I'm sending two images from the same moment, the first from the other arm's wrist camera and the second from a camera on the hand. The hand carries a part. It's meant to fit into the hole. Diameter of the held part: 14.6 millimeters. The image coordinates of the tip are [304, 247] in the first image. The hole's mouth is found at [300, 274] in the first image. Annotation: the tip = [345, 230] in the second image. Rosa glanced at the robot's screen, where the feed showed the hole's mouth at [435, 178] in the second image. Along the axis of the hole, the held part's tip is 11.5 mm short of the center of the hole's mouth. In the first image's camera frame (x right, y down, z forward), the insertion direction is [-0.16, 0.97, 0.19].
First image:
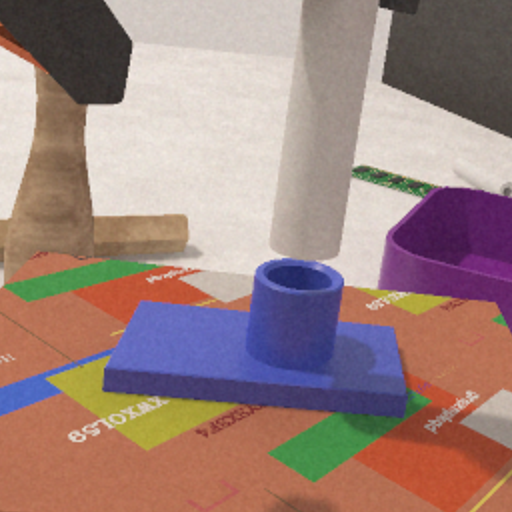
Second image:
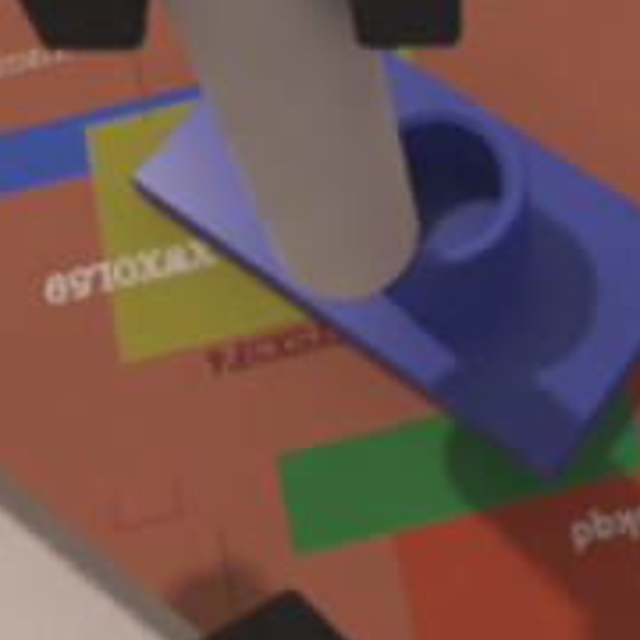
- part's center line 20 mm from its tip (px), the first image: [318, 153]
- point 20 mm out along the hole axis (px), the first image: [312, 189]
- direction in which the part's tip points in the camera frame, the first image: [-0.16, 0.97, 0.19]
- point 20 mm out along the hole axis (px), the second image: [419, 97]
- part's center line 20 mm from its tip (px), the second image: [317, 147]
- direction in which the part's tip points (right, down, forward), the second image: [0.08, 0.44, 0.90]
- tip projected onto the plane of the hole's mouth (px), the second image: [358, 270]
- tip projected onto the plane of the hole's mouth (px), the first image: [296, 299]
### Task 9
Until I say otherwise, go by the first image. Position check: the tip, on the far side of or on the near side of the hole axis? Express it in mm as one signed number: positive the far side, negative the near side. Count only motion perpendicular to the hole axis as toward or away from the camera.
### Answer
-13
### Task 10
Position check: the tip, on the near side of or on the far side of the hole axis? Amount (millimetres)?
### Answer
13 mm to the near side
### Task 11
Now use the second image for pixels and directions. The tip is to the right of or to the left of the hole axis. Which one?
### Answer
left
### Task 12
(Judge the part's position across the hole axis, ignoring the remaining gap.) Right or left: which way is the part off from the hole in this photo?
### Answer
It's off to the left.
